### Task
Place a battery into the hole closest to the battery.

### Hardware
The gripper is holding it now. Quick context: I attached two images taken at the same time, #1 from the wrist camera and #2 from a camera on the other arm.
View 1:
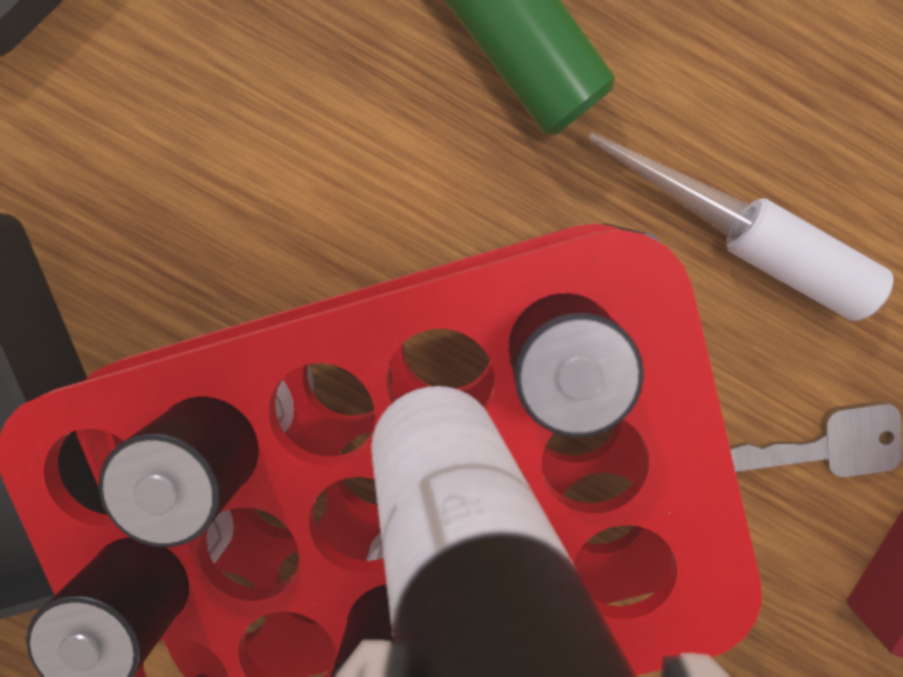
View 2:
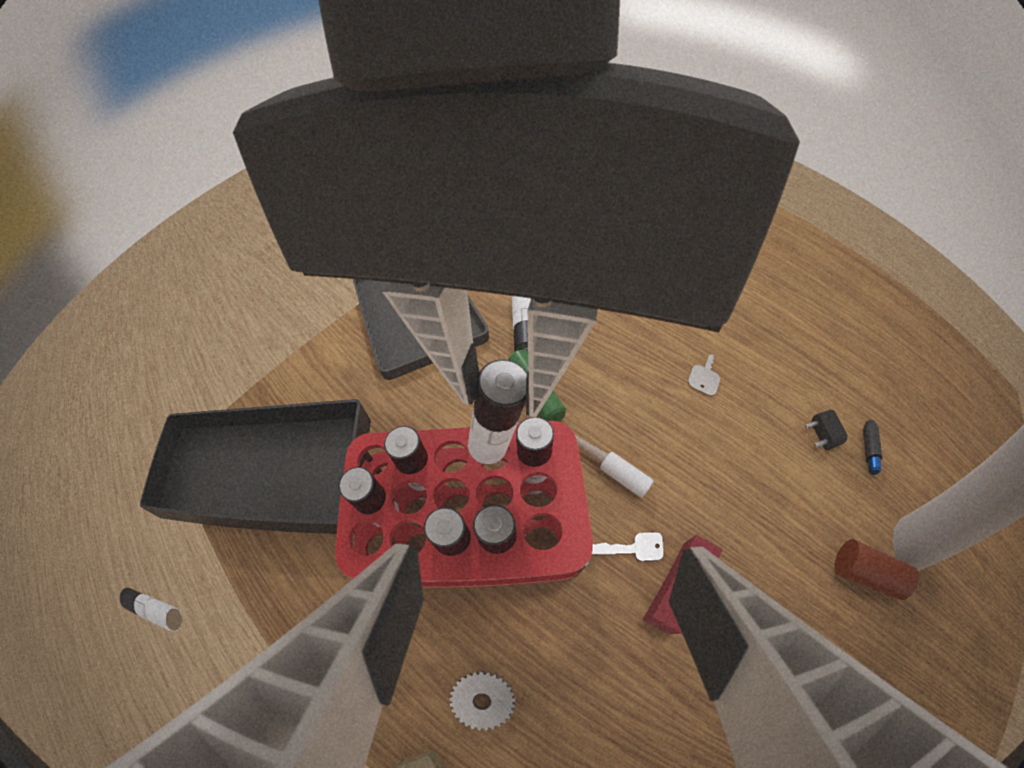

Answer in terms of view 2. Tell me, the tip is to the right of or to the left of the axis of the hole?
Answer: left
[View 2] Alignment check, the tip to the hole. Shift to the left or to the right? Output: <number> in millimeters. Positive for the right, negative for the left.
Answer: 2
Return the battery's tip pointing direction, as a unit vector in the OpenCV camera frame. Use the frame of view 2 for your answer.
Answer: [-0.15, 0.49, 0.86]
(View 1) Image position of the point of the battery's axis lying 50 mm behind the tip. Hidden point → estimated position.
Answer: [502, 652]
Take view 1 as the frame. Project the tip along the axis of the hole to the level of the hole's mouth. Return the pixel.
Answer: [440, 407]
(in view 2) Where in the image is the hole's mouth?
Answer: [492, 453]
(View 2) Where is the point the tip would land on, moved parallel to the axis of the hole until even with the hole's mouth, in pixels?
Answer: [490, 461]
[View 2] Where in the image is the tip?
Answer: [487, 445]
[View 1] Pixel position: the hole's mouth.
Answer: [440, 381]
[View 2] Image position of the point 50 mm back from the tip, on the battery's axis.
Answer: [498, 404]
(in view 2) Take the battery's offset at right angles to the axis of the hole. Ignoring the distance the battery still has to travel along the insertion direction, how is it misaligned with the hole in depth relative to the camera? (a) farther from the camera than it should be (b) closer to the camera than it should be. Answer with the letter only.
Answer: b
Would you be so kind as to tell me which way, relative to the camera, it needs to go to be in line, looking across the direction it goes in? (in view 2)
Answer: Away from the camera
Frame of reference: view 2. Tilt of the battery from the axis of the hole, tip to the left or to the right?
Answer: left
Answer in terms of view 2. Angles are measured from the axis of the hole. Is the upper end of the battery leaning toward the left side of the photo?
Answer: No
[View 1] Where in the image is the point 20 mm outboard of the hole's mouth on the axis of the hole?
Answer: [434, 414]
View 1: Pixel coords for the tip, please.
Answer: [433, 444]
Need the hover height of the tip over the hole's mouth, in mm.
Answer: 20 mm
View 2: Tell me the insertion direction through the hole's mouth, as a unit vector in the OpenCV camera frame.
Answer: [0.03, 0.59, 0.81]
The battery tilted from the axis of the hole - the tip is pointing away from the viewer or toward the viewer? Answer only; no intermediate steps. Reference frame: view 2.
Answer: away
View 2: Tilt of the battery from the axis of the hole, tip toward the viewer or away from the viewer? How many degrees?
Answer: away, 8°
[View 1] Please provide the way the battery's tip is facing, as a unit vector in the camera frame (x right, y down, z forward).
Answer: [-0.17, -0.26, 0.95]
